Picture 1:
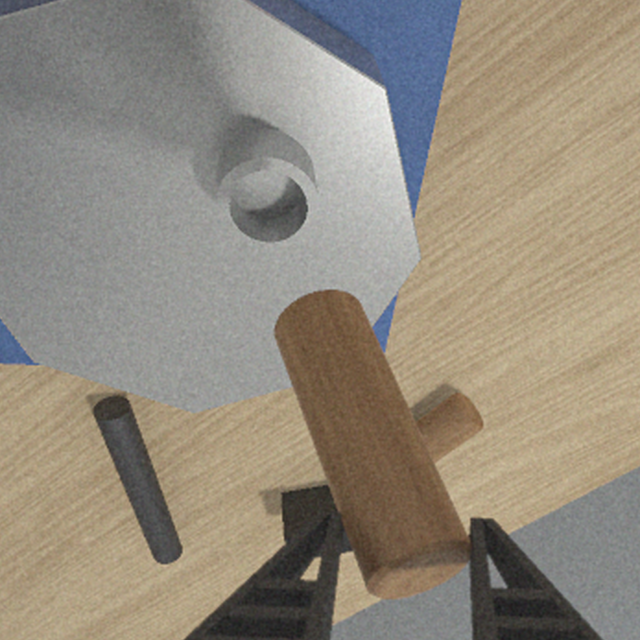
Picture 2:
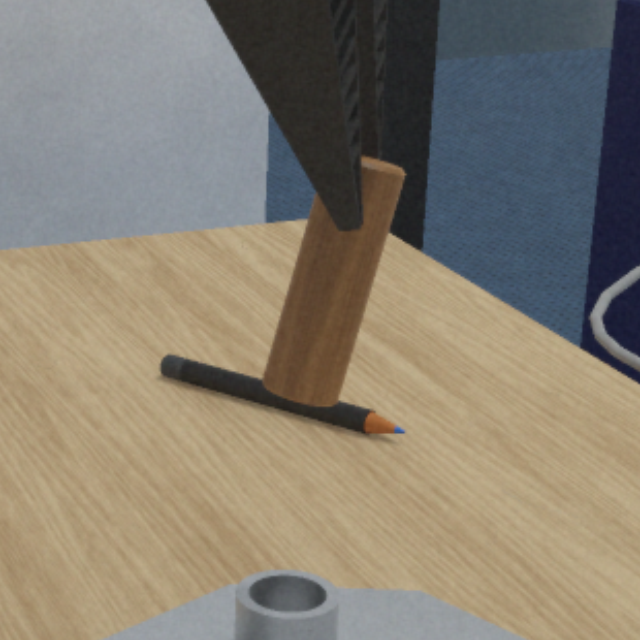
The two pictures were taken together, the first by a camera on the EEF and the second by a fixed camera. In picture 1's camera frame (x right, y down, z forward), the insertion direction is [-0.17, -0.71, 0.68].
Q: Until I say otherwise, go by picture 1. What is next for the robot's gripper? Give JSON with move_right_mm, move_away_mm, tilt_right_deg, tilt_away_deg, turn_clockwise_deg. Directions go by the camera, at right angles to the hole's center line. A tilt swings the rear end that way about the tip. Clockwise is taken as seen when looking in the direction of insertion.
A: {"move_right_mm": -7.1, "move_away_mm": 0.7, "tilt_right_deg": -12, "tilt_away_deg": -12, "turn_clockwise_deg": 0}
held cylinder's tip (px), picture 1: (317, 320)
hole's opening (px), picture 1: (268, 207)
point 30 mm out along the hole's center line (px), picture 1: (274, 284)
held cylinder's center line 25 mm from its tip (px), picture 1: (363, 431)
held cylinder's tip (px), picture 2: (298, 395)
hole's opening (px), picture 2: (287, 593)
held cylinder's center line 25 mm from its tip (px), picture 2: (331, 282)
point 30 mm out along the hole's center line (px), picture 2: (293, 467)
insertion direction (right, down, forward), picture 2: [0.01, 0.93, 0.37]
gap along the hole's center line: 43.5 mm
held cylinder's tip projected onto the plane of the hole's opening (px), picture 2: (290, 578)
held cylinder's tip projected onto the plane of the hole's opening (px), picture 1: (301, 202)
